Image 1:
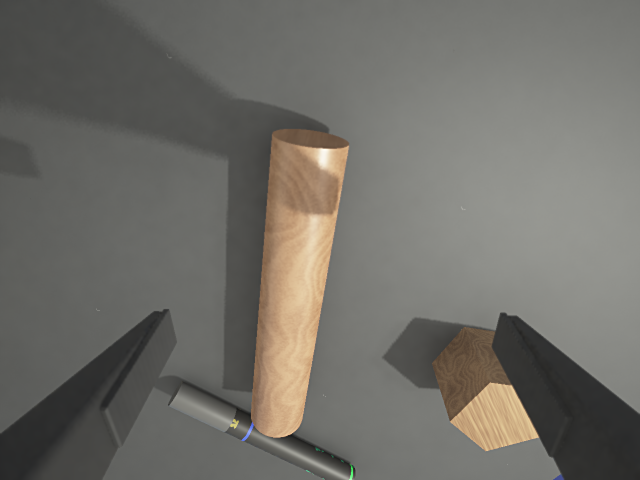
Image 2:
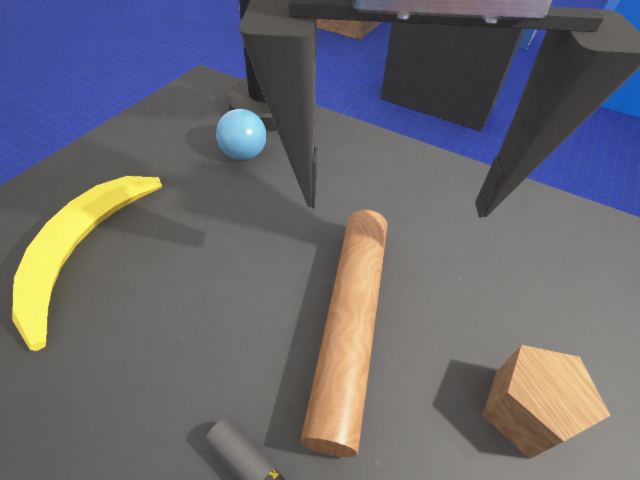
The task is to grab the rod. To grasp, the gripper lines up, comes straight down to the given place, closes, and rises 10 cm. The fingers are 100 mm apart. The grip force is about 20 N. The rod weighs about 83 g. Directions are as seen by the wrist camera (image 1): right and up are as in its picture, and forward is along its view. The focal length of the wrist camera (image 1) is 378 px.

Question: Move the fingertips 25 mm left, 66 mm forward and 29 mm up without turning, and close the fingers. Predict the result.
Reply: It's held firmly, and lifts cleanly.

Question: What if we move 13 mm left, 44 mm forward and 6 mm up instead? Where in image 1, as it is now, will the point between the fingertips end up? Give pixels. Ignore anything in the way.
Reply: (298, 290)

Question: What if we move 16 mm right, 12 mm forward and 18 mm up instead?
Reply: (376, 267)

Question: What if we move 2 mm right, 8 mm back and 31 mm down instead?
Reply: (341, 441)

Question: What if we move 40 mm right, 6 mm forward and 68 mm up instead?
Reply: (453, 115)

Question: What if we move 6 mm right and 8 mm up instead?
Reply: (351, 302)

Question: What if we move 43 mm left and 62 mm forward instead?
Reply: (237, 297)

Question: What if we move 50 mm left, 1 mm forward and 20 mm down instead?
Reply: (172, 390)

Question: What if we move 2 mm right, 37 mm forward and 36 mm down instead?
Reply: (333, 394)
